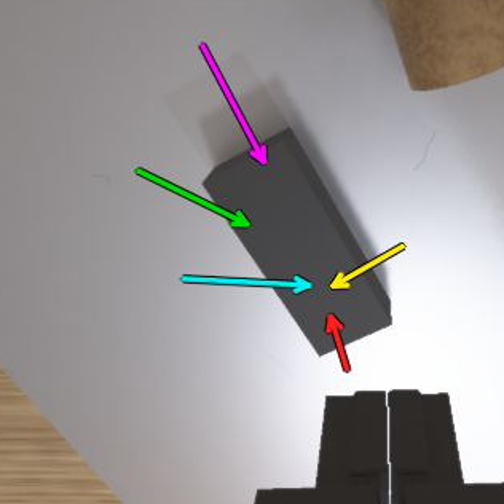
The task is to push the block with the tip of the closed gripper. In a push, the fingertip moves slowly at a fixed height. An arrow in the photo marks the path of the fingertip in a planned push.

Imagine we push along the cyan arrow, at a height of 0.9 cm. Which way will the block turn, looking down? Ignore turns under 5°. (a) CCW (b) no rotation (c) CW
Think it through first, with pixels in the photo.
The push goes from (183, 278) to (308, 285).
In the photo, it goes mostly right.
The center of mass is at (305, 247).
The push's line passes below the center of mass.
Pushing right, below the center of mass, turns it counterclockwise.
Answer: a
